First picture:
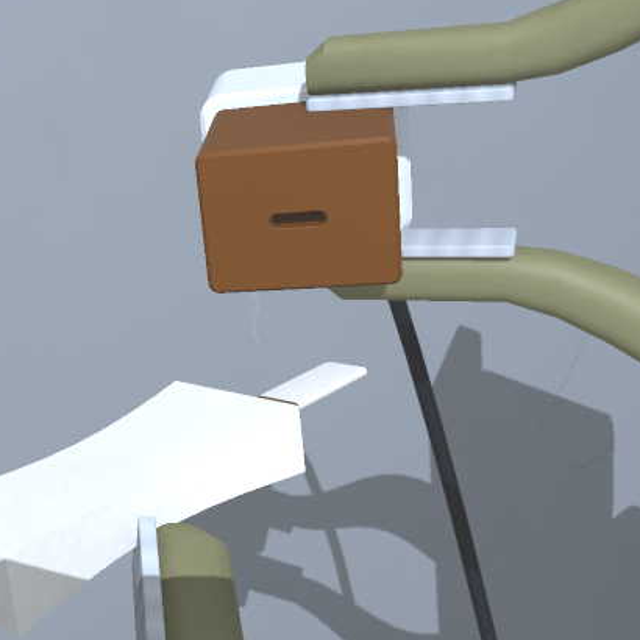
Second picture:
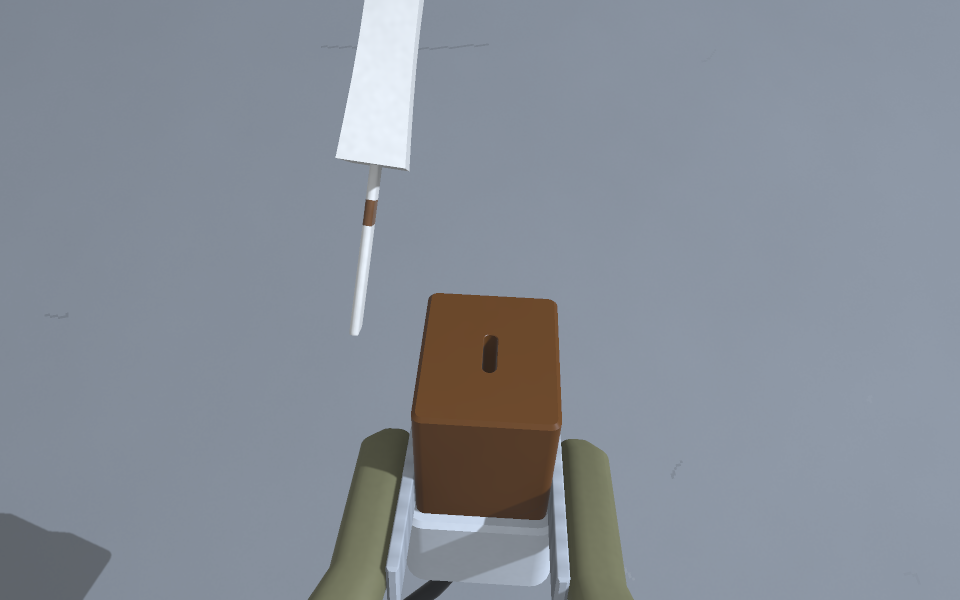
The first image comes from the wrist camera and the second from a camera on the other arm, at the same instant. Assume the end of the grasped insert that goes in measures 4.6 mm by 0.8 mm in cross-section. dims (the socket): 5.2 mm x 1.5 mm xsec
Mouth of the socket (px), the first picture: x=298, y=220
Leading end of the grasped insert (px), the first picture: x=346, y=368
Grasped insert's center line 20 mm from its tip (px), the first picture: x=197, y=444
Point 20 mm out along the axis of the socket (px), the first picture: x=285, y=308
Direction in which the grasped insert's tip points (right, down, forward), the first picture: [0.76, -0.28, 0.58]
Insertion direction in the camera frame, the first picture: [0.25, -0.41, 0.88]
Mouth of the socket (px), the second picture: x=489, y=353
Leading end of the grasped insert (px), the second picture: x=355, y=330
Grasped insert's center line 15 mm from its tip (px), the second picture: x=376, y=166
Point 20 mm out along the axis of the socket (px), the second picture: x=499, y=186
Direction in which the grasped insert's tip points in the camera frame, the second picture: [-0.15, 0.98, 0.15]
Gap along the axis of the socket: 6 mm
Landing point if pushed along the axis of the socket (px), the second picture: x=361, y=373
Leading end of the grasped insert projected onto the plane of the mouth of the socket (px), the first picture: x=347, y=340

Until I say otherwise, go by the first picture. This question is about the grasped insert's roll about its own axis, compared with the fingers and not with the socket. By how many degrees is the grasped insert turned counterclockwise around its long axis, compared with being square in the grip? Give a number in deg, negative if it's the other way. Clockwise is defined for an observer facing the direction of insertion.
18

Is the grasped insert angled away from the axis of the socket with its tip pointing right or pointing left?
Right

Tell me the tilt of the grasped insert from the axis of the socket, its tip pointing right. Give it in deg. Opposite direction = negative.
35

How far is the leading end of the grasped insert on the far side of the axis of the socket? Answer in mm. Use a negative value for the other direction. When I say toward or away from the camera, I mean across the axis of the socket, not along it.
12

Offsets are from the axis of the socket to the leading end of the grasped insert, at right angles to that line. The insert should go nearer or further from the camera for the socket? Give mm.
Nearer, 12 mm.

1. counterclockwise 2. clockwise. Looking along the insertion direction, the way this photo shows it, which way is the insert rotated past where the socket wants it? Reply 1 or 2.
1

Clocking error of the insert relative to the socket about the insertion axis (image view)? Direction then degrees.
CCW 4 deg

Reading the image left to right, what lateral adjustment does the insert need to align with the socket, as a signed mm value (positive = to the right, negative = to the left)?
-5 mm

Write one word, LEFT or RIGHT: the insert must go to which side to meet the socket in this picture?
LEFT

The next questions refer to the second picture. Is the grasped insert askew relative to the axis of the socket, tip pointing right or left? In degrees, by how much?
10 deg left

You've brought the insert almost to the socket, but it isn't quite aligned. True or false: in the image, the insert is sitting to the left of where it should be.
True
